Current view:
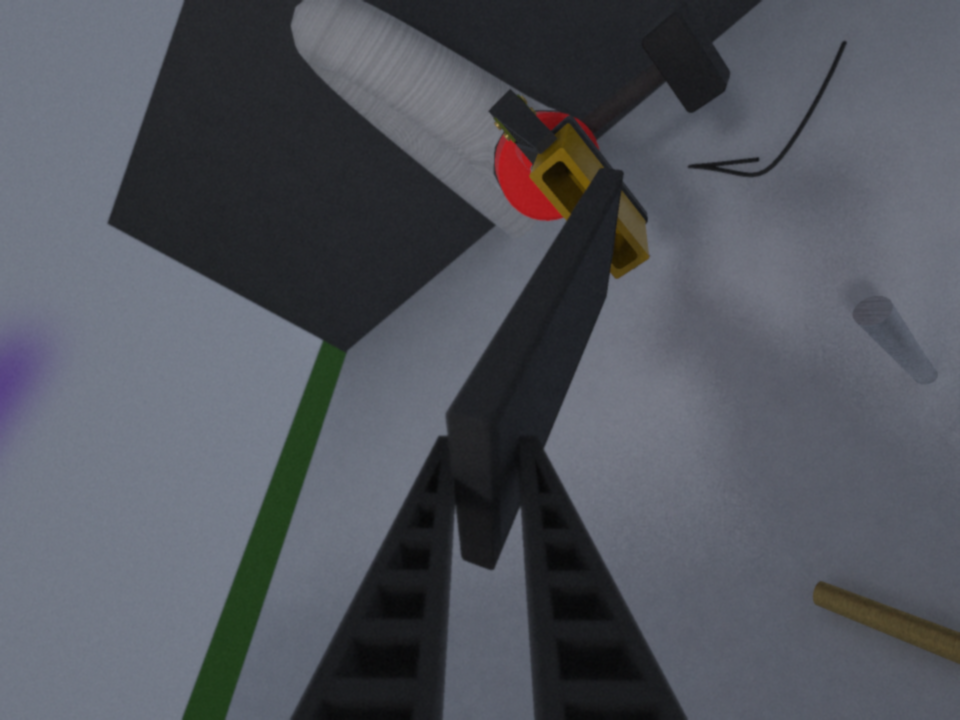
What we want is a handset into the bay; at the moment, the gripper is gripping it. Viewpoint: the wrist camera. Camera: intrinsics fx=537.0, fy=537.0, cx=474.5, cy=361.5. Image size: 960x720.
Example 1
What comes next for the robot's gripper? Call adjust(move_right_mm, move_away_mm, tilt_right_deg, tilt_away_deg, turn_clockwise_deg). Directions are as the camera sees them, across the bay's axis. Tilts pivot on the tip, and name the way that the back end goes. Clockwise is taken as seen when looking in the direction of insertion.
adjust(-5.5, 3.8, 11, -3, -43)
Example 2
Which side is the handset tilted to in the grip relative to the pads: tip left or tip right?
right
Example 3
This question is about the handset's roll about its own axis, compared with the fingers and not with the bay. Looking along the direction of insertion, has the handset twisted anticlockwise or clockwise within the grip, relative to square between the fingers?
anticlockwise
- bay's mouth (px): (590, 217)
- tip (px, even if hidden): (602, 238)
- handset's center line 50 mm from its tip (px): (569, 306)
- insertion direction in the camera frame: [0.20, -0.59, 0.78]
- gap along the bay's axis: 30.8 mm
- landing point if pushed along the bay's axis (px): (604, 209)
